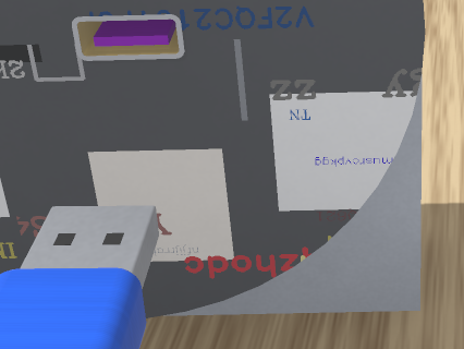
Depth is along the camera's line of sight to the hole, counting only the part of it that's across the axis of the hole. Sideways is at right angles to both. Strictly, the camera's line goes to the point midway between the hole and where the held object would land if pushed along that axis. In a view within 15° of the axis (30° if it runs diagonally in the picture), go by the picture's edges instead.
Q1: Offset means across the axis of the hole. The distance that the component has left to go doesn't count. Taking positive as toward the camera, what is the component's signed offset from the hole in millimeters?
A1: -13.5 mm

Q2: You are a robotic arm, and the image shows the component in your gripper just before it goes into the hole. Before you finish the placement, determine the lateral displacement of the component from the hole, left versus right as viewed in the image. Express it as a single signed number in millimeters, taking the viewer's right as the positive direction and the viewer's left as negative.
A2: +6.6 mm

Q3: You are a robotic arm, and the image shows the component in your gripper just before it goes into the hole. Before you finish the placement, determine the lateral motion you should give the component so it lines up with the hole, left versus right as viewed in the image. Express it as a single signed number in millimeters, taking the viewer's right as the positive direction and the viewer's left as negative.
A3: -6.6 mm

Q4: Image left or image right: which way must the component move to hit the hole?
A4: Image left
